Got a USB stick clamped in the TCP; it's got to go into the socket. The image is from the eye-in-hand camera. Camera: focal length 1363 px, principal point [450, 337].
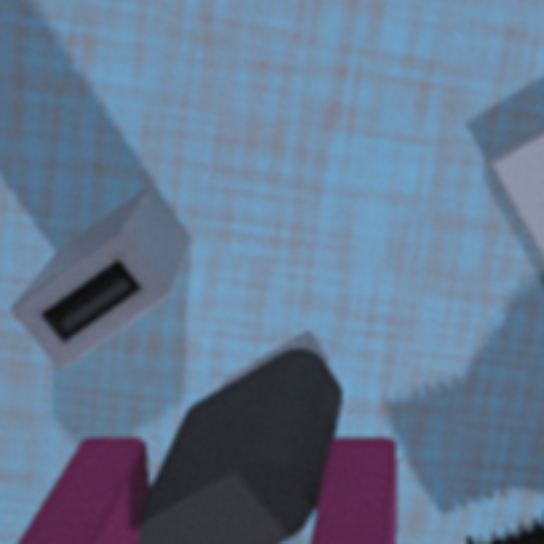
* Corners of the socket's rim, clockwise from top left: [38, 313], [119, 257], [143, 288], [63, 344]
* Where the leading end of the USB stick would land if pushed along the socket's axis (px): [278, 332]
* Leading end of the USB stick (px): [276, 369]
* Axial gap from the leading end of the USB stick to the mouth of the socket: 16.5 mm
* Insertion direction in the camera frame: [-0.11, -0.26, 0.96]
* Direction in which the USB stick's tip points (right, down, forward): [0.00, -0.33, 0.94]
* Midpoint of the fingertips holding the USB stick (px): [241, 483]
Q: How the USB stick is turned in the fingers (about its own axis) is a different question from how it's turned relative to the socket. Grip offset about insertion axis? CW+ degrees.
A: -31°
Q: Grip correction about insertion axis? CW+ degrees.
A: +31°
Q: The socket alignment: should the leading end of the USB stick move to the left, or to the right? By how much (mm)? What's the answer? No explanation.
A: 23.4 mm left
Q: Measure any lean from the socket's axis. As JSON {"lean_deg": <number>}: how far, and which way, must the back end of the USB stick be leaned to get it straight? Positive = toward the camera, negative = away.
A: {"lean_deg": 6}
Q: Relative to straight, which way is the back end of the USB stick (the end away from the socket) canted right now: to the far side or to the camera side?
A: Far side
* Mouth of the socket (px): [91, 301]
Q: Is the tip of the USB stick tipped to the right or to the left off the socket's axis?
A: Right
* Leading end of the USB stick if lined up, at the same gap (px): [70, 335]
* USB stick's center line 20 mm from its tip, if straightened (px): [274, 425]
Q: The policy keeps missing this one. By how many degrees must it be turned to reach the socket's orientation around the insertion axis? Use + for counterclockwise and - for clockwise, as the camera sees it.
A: 3°
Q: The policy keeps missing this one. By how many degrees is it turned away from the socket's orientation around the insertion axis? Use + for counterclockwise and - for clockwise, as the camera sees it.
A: -3°
